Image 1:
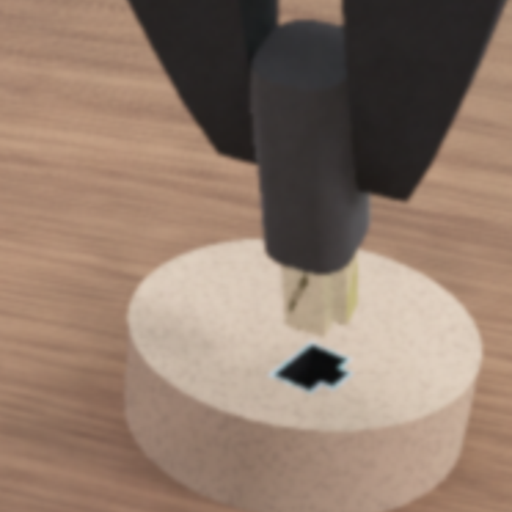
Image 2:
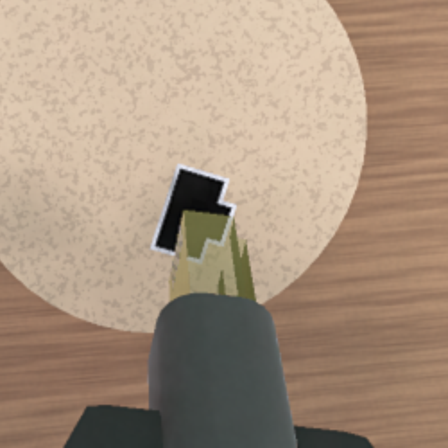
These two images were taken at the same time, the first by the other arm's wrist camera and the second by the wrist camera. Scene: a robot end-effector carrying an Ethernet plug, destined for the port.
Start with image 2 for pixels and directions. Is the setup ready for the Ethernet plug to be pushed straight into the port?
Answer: Not yet. Tilt the Ethernet plug's back end 9 degrees to the right and 16 degrees nearer to the camera, pivoting on its tip. Roll it 10 degrees clockwise, as seen from its back end. Then slide it straight in.
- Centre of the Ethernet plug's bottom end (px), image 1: x=319, y=306
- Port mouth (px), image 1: x=311, y=367
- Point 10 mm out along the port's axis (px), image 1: x=318, y=313
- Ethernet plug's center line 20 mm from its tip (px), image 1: x=315, y=212
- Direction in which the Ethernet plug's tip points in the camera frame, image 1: [0.12, 0.61, 0.78]
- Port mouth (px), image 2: x=189, y=213
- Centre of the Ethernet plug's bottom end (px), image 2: x=200, y=247
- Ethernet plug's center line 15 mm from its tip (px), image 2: x=210, y=342
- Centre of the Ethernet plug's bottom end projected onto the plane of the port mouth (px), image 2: x=189, y=213
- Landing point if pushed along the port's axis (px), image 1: x=311, y=367
